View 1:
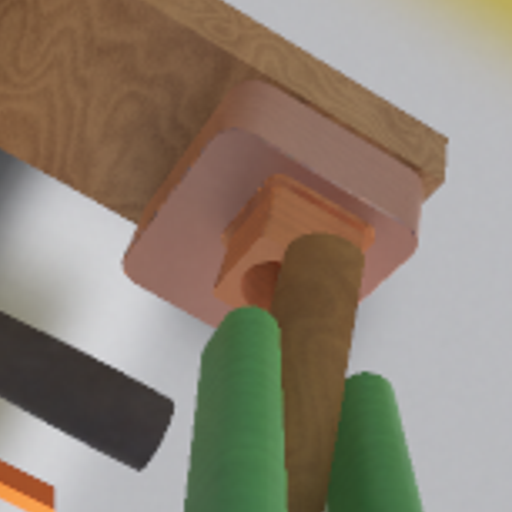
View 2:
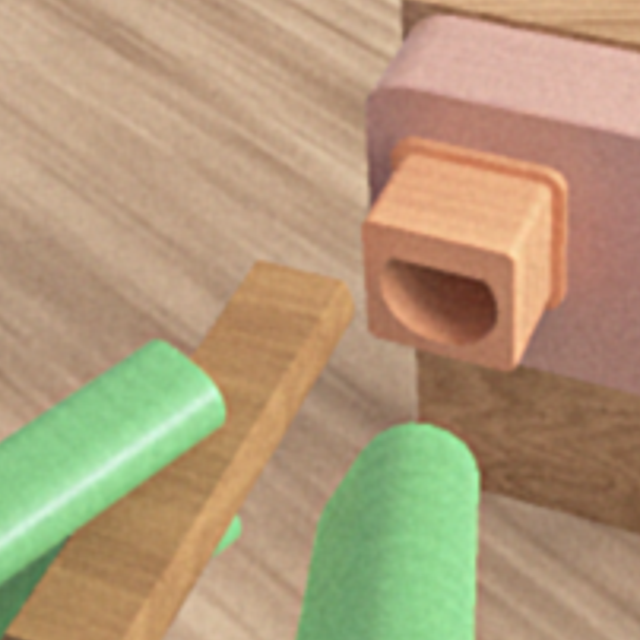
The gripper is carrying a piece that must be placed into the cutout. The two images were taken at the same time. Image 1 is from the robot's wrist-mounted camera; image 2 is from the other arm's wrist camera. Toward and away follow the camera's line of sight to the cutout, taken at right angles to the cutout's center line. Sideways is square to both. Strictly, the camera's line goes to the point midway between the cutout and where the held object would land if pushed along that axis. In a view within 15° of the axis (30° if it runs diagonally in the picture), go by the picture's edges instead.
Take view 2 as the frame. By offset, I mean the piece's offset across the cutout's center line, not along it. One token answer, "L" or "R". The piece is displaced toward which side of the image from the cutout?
L
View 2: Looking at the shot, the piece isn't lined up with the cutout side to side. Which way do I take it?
Right
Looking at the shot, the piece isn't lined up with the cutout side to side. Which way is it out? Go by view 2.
Left
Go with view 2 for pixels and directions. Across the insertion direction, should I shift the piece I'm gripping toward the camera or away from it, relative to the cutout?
I should shift it toward the camera.
